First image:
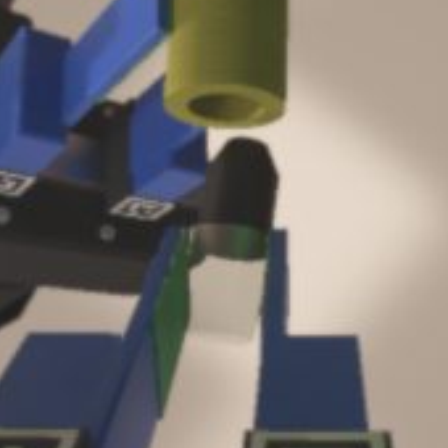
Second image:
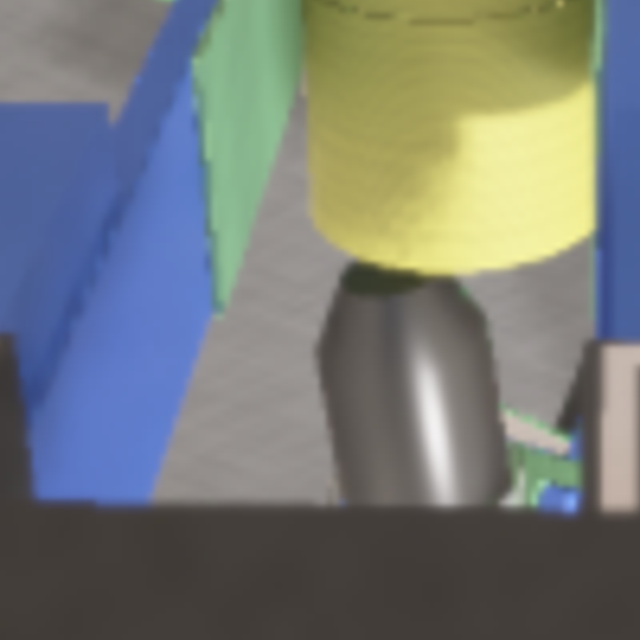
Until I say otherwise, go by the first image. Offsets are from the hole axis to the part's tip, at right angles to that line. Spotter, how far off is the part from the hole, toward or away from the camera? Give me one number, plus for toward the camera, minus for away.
-3.6 mm
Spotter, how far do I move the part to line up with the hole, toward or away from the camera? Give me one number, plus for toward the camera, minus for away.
+3.6 mm
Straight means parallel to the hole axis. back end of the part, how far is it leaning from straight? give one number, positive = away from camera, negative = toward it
-3°
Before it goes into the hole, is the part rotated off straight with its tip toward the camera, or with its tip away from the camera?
It's rotated with its tip away from the camera.
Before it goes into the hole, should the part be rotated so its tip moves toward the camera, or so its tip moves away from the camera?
It should be rotated so its tip moves toward the camera.
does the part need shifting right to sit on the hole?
no
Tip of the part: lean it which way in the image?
Left
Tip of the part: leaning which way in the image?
Right
